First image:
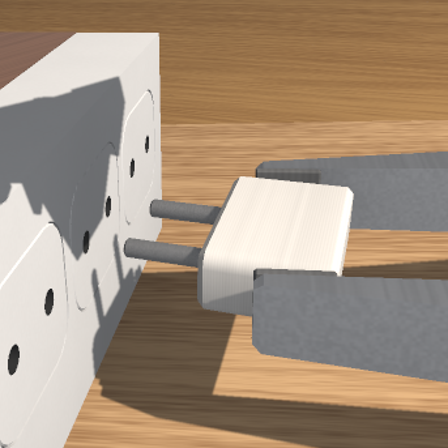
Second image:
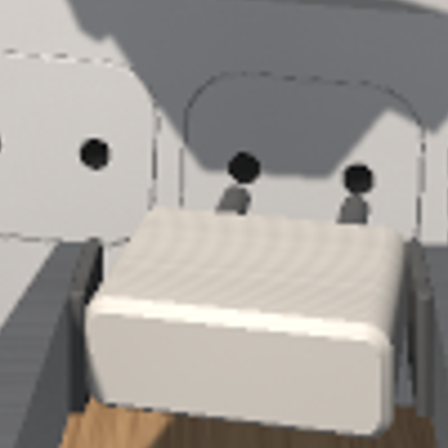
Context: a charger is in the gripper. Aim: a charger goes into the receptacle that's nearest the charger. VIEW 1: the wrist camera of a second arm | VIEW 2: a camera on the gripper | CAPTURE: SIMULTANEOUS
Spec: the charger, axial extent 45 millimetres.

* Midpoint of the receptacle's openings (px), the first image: (97,223)
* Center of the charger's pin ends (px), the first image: (139,226)
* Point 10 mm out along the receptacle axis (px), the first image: (139,227)
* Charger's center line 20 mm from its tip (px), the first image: (225,238)
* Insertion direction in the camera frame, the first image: [-0.95, -0.07, 0.29]
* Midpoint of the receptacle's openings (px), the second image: (301,173)
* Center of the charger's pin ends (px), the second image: (296,201)
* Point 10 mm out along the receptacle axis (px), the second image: (295,201)
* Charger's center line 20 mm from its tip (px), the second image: (271,267)
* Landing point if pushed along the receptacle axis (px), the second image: (301,173)
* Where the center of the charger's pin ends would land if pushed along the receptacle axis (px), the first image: (97,223)
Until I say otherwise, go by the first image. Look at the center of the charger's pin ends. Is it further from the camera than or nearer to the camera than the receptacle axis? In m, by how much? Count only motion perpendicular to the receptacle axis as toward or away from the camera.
0.0001 m further
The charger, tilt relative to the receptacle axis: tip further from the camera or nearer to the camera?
Further
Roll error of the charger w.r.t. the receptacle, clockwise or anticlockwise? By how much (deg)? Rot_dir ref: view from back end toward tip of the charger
3° anticlockwise
